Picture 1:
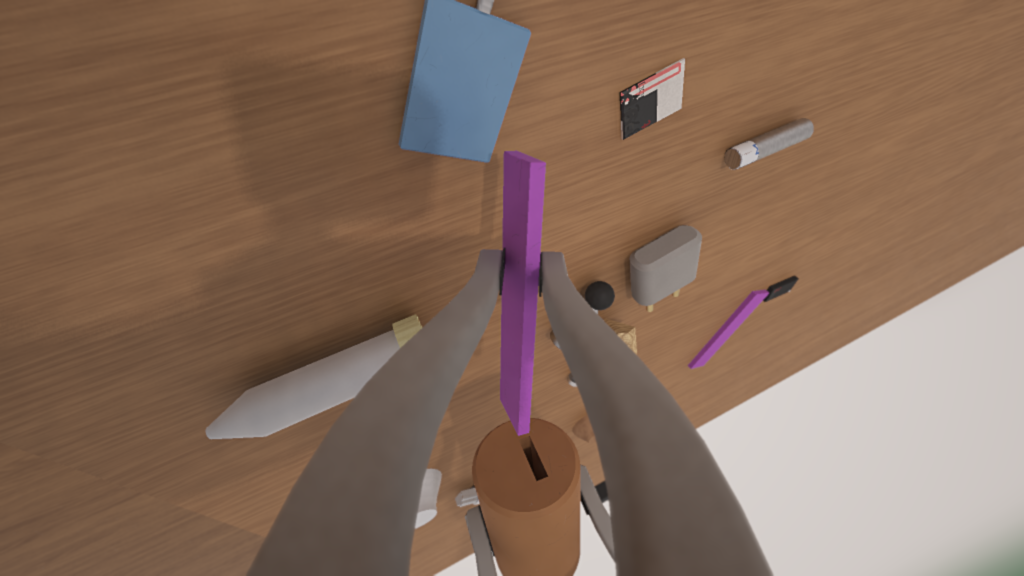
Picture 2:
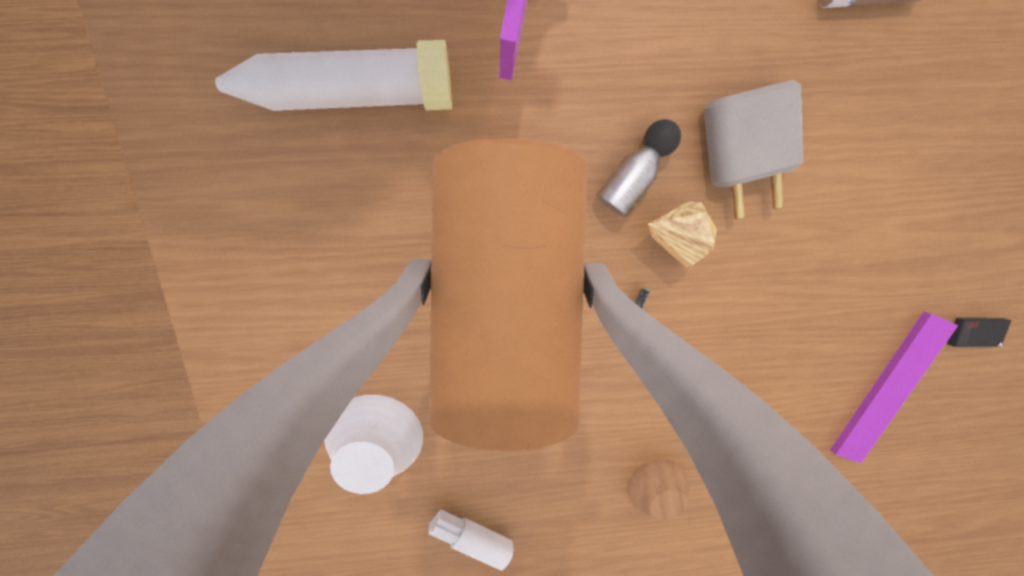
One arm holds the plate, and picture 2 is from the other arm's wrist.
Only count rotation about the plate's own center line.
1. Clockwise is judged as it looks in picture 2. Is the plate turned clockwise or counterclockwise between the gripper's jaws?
clockwise

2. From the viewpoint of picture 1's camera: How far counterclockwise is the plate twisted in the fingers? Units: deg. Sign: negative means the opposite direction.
22.7

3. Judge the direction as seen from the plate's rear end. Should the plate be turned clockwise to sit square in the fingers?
yes

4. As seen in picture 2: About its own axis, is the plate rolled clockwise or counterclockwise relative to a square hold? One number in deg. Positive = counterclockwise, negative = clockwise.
-22.7
